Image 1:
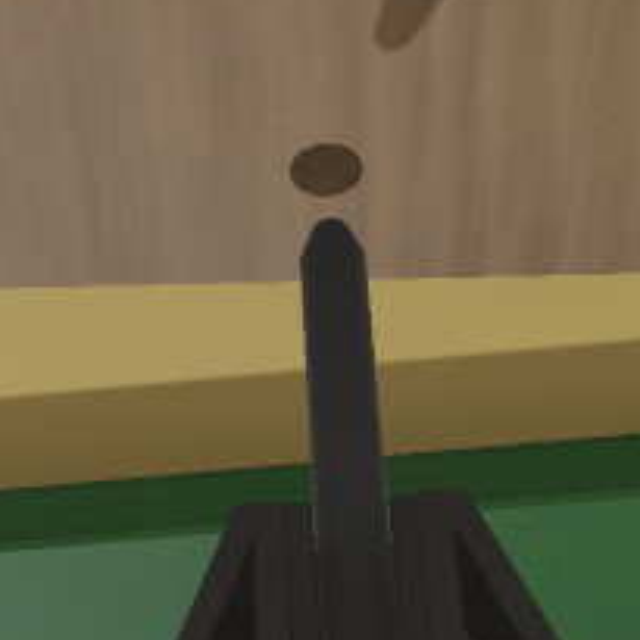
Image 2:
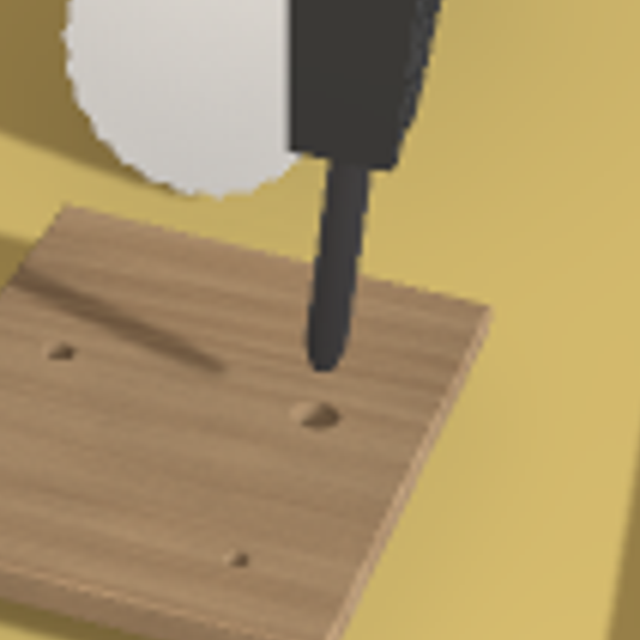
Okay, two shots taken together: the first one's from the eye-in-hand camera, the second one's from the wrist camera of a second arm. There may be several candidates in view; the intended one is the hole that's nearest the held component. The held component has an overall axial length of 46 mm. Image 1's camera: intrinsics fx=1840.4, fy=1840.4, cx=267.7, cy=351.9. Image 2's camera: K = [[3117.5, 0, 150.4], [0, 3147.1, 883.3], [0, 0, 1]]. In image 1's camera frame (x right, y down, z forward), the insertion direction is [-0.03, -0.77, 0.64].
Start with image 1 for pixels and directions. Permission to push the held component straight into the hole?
Yes. It's lined up and straight, so push it straight in.
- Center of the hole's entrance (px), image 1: (326, 170)
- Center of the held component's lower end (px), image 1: (330, 231)
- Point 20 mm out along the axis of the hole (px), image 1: (342, 388)
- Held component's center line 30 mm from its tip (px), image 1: (357, 599)
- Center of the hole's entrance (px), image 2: (315, 415)
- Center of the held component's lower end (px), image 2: (322, 366)
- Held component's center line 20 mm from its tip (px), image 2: (346, 192)
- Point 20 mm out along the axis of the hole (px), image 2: (339, 246)
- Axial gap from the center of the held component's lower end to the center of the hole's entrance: 6.0 mm
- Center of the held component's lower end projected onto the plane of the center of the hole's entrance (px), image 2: (316, 415)
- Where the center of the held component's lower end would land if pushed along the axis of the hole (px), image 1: (326, 170)
